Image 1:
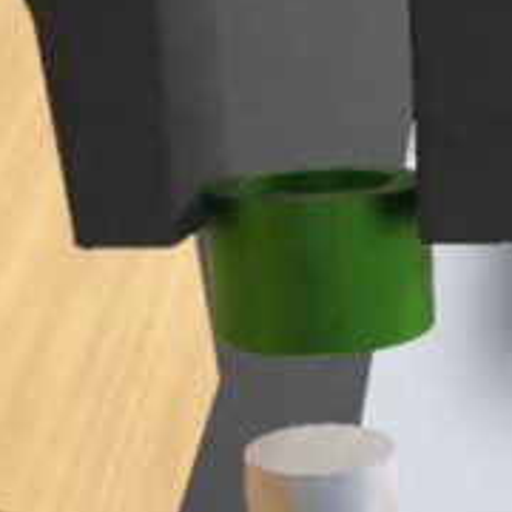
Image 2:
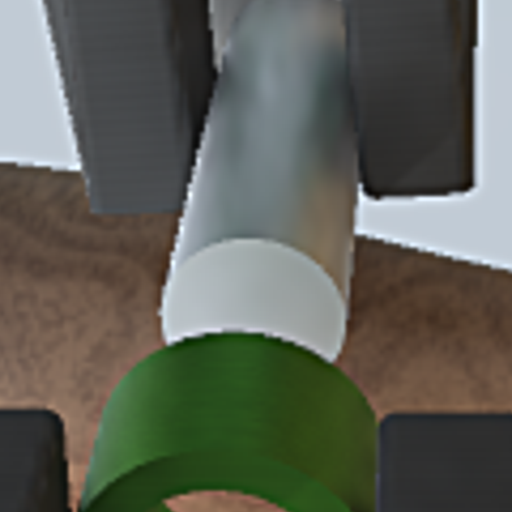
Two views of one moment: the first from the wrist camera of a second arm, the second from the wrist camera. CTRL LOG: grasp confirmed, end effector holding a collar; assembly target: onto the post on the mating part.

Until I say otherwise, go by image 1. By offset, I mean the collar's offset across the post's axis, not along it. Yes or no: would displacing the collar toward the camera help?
Yes
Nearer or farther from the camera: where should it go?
nearer
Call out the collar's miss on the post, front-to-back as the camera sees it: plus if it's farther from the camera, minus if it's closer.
+4.5 mm
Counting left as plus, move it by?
1.0 mm
